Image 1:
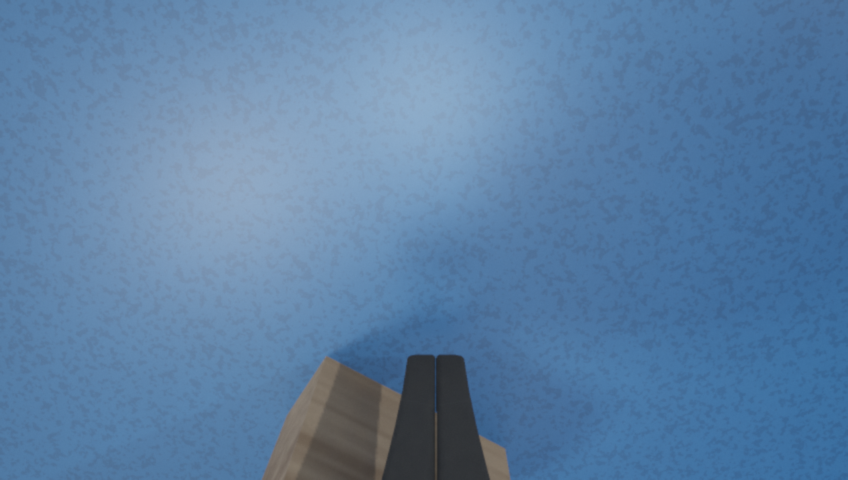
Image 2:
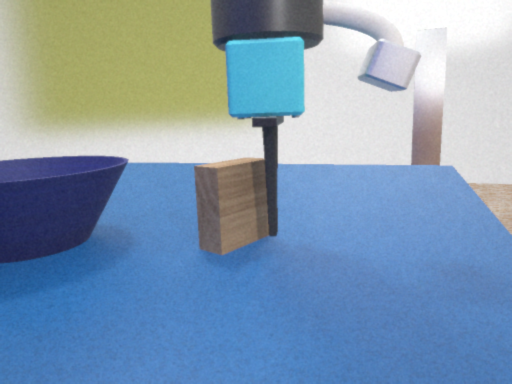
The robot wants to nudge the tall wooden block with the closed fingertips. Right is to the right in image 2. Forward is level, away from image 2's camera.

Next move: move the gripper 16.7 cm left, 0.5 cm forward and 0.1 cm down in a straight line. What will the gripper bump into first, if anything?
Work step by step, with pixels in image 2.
Path of the gripper's tip: (273, 234) to (48, 241)
Height above the table: 0.9 cm to 0.8 cm
After 1.3 cm, a finger hits the tall wooden block at (249, 161).
Answer: The tall wooden block
